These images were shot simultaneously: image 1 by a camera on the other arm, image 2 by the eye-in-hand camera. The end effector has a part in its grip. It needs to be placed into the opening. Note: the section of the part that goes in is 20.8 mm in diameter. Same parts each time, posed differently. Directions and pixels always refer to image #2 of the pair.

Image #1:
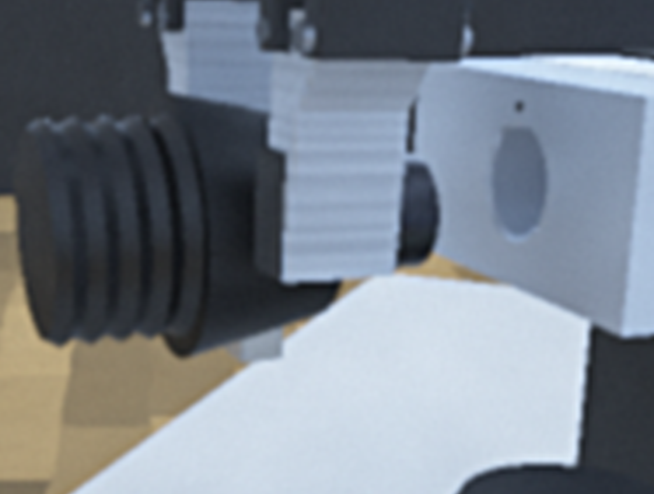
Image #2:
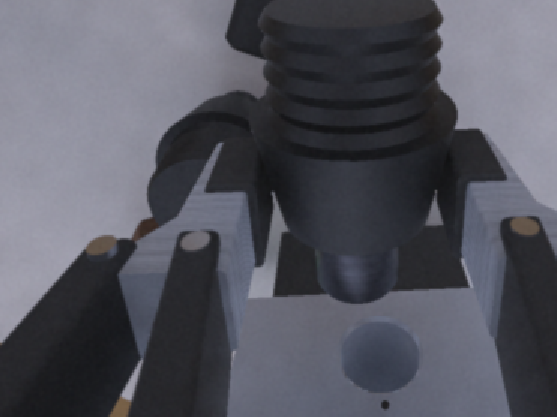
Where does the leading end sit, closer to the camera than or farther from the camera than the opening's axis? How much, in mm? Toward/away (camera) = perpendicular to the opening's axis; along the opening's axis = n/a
3.4 mm farther
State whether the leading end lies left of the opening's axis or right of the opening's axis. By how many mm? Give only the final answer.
5.5 mm left
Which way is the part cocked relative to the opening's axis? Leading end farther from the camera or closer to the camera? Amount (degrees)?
1° closer
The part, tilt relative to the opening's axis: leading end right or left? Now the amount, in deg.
0°

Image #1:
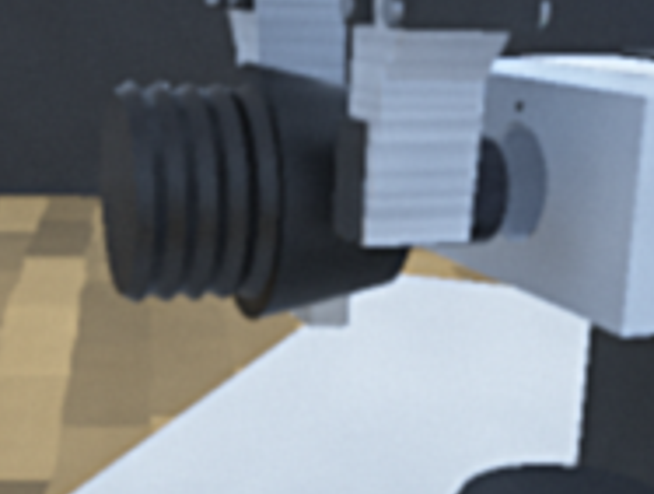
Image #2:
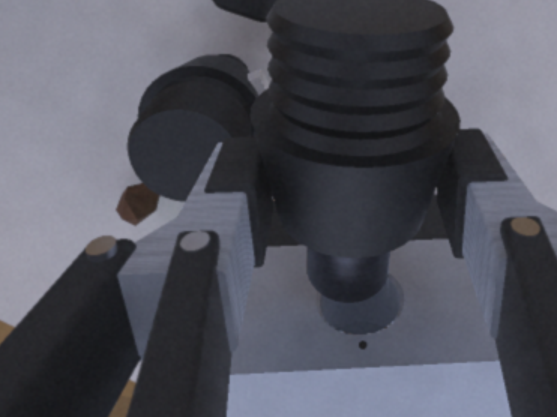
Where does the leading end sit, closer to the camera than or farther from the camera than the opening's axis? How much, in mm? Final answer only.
0.6 mm farther
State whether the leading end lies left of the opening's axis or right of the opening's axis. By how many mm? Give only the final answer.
3.0 mm left
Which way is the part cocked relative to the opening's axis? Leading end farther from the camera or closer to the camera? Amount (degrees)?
0°
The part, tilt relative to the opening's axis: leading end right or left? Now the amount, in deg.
4° left

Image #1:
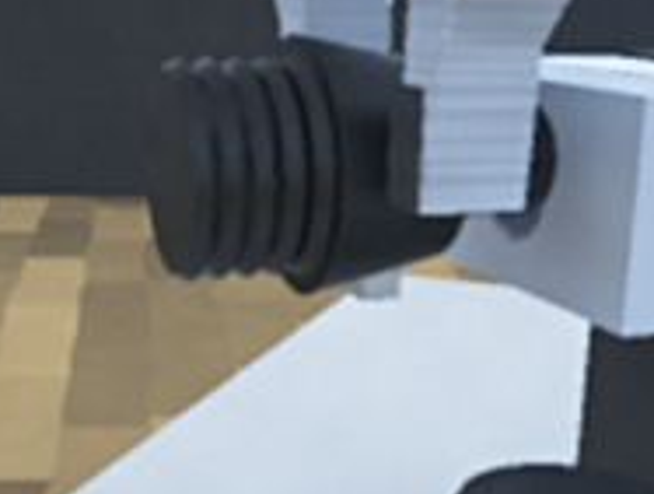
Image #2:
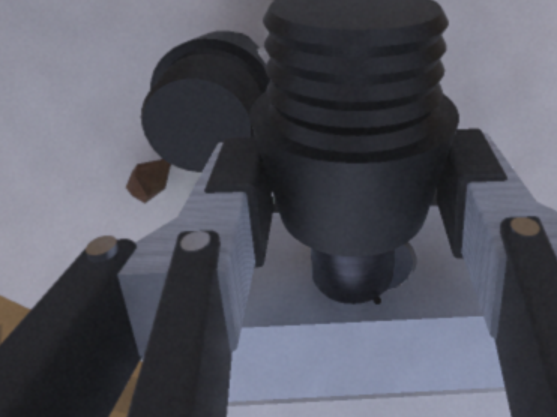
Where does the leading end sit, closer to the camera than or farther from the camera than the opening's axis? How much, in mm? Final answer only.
5.9 mm closer
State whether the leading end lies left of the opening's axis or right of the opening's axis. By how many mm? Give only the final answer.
5.5 mm left
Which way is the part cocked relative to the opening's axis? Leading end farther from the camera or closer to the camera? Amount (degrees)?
1° closer
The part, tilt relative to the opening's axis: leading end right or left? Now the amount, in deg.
2° left

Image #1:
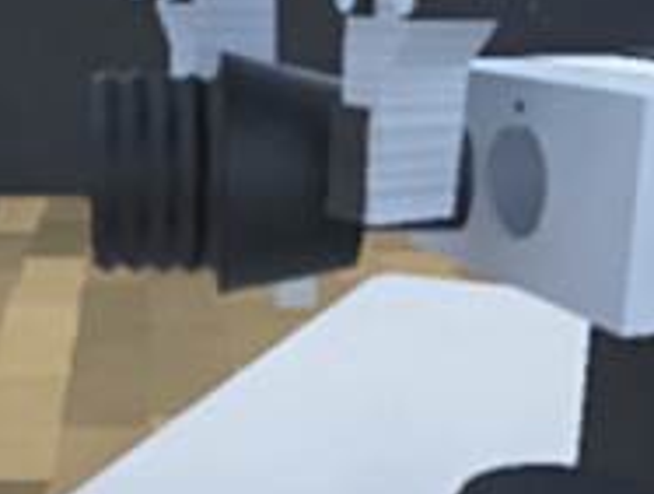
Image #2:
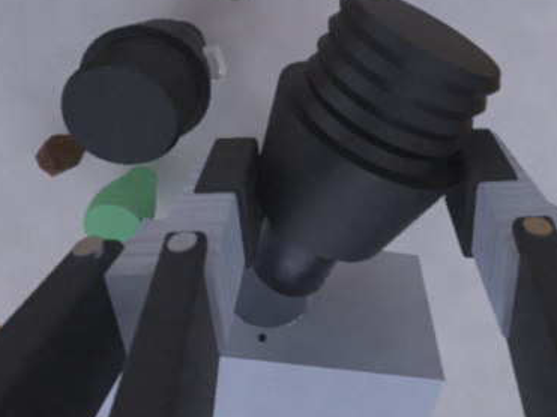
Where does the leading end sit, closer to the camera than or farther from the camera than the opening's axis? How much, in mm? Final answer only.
0.2 mm closer
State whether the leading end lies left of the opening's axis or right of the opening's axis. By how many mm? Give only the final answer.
3.0 mm right
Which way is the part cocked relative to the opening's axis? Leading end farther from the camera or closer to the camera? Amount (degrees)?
0°
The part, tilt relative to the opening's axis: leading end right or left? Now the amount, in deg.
15° left
